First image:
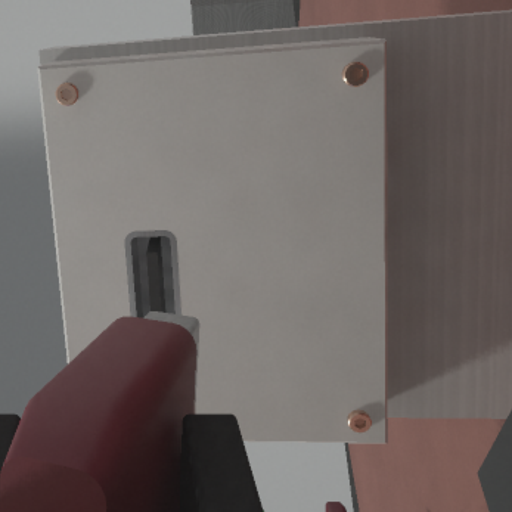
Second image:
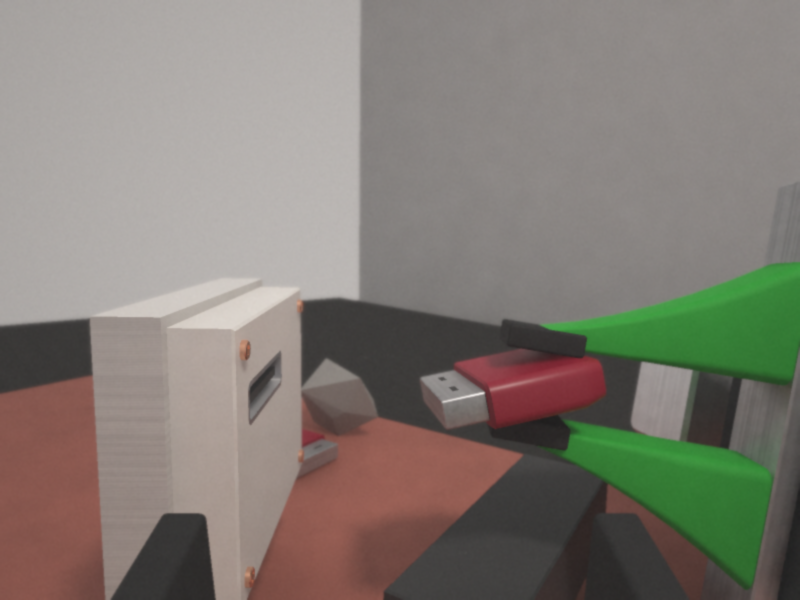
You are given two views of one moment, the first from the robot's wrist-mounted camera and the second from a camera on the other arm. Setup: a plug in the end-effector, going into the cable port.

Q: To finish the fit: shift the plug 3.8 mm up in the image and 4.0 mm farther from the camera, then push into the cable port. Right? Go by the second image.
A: No. That move goes the wrong way. Swing the plug's tail end 12.8 degrees down in the image and 4.1 degrees closer to the camera, pivoting on its leading end. Roll it 5.2 degrees counterclockwise, as seen from its tail end. Shift the plug 3.8 mm up in the image and 4.0 mm closer to the camera. Then push it straight in.
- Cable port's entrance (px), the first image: (156, 317)
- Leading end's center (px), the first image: (168, 431)
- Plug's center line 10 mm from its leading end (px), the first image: (147, 469)
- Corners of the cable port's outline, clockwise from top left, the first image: (130, 237), (170, 235), (180, 395), (142, 395)
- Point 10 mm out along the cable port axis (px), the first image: (152, 341)
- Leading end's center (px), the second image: (431, 401)
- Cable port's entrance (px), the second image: (266, 383)
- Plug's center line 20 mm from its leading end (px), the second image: (505, 384)
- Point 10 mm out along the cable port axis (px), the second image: (306, 384)
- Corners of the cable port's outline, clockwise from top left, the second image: (280, 354), (280, 380), (249, 421), (249, 387)
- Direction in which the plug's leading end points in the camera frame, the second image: [-0.97, 0.19, -0.11]
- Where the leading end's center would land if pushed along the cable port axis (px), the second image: (269, 399)
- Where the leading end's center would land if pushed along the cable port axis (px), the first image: (179, 304)
